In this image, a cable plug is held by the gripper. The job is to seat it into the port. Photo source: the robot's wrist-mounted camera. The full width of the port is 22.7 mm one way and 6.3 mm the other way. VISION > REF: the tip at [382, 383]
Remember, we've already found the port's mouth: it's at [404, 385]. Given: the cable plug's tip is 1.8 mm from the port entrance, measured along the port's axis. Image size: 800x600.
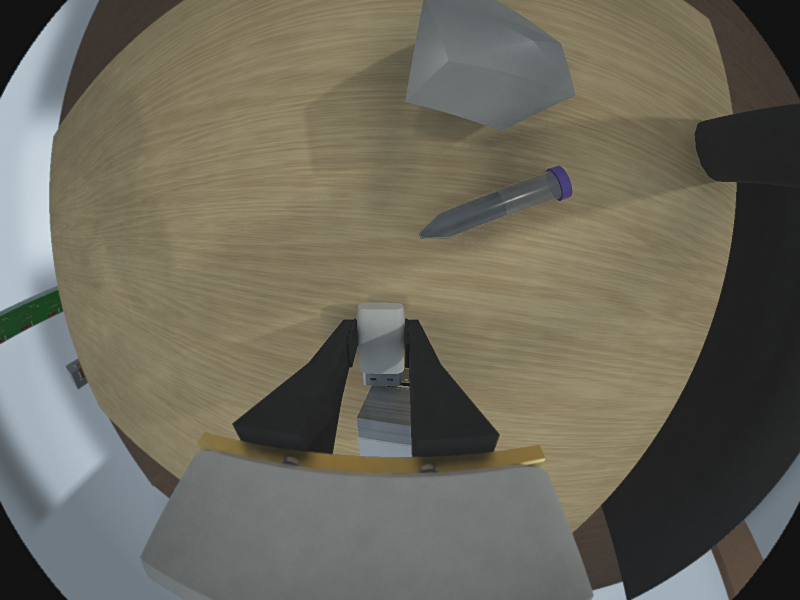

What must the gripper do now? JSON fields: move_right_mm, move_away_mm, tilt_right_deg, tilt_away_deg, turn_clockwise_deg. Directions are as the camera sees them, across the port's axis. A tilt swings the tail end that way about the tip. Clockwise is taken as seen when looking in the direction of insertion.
{"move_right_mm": 13.4, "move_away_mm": 0.2, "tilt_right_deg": 0, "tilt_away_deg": 0, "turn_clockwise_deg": 10}

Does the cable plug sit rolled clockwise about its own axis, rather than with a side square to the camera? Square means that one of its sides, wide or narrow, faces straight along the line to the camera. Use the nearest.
Yes

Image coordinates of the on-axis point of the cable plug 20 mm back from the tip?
[381, 354]

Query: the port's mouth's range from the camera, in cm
17.0 cm

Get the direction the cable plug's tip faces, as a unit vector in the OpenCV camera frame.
[-0.01, 0.95, 0.32]

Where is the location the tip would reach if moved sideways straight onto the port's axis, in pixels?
[404, 383]

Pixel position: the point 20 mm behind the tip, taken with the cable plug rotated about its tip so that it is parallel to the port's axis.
[381, 354]

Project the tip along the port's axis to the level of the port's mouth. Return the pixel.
[382, 385]
